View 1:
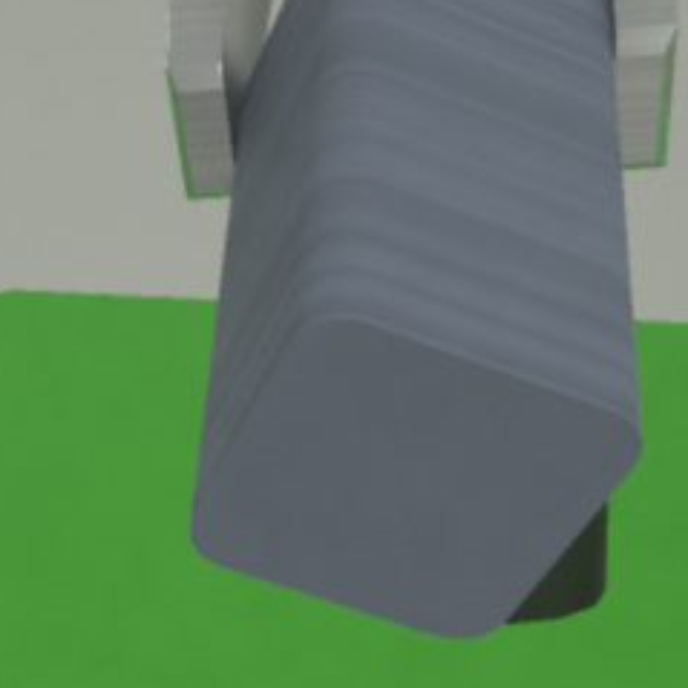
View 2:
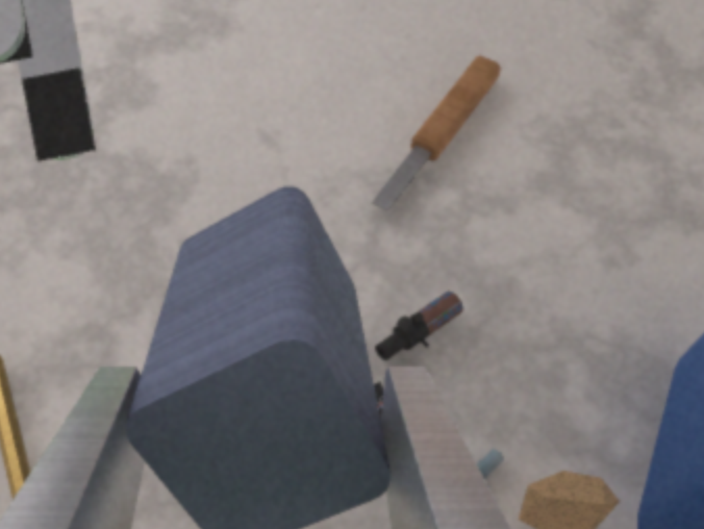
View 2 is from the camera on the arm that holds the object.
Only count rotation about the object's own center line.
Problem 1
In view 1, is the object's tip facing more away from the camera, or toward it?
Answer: Toward
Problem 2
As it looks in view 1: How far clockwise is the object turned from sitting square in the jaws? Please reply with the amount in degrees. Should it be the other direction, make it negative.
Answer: +29
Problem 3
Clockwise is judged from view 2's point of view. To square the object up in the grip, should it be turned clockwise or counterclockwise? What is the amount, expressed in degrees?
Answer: Clockwise, 29°
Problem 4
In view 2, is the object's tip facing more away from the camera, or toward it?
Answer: Away
